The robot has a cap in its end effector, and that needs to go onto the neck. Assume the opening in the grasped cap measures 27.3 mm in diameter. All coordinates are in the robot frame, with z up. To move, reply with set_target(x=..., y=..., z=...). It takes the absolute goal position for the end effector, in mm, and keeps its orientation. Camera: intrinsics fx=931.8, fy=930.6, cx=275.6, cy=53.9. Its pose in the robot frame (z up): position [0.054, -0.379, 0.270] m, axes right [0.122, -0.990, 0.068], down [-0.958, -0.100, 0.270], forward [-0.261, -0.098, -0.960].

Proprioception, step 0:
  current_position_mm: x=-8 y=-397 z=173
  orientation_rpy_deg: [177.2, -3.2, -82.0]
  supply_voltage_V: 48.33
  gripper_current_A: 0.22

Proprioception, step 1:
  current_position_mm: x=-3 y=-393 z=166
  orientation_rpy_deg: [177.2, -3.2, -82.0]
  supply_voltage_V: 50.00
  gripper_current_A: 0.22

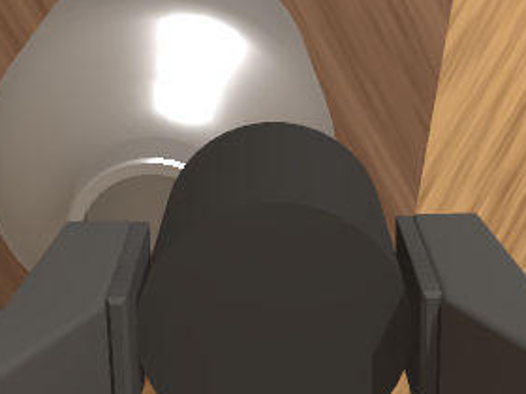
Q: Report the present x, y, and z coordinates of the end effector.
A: x=-3 y=-393 z=166
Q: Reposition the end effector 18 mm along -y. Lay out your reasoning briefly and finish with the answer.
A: Now at x=-3 y=-393 z=166
Move by x=0 y=-18 z=0
x: -3 + 0 = -3
y: -393 - 18 = -411
z: 166 + 0 = 166
=> set_target(x=-3, y=-411, z=166)
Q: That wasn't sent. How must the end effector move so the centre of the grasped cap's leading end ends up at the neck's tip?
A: set_target(x=-14, y=-376, z=152)
